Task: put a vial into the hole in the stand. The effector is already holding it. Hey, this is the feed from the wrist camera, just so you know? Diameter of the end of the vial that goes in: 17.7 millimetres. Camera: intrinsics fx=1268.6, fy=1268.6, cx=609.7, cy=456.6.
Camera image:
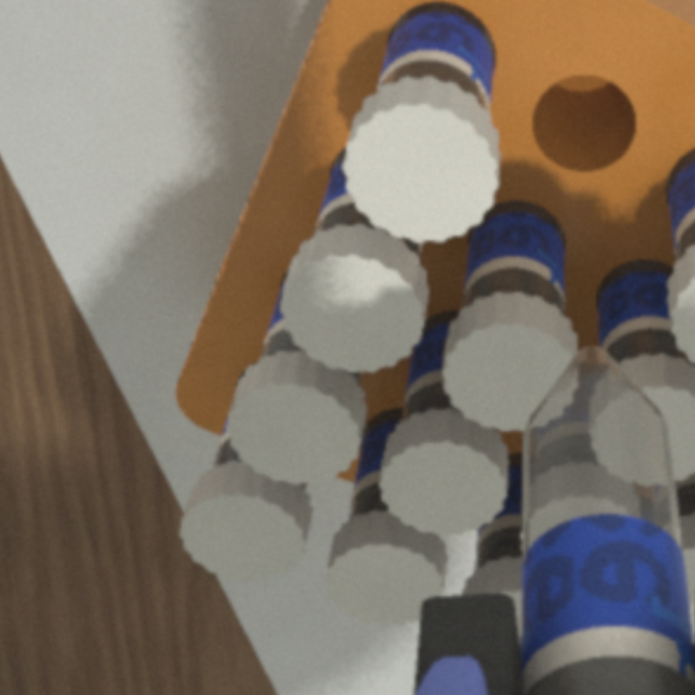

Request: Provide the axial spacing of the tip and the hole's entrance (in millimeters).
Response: 73.6 mm
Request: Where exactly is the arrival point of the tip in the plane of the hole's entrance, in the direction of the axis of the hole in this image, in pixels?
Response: [583, 109]
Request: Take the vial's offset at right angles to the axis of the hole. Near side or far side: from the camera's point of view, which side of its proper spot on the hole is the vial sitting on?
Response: Near side
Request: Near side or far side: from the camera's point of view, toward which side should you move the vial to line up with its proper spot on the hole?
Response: Far side
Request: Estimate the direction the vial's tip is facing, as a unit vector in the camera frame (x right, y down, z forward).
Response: [-0.04, -0.68, 0.74]
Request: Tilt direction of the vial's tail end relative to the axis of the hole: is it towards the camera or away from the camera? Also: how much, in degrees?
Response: away, 2°
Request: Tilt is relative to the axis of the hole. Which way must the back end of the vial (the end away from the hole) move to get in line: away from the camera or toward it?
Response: Toward it
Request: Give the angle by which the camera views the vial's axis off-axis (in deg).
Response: 38°
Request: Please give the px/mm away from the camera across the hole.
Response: 5.3
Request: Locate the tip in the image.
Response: [592, 359]
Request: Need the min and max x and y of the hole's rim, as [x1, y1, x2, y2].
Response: [532, 75, 636, 171]
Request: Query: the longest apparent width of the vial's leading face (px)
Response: 34 px
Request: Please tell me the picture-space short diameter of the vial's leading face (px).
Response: 26 px
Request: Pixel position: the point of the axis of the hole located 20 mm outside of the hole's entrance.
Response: [586, 179]
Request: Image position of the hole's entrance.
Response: [584, 124]
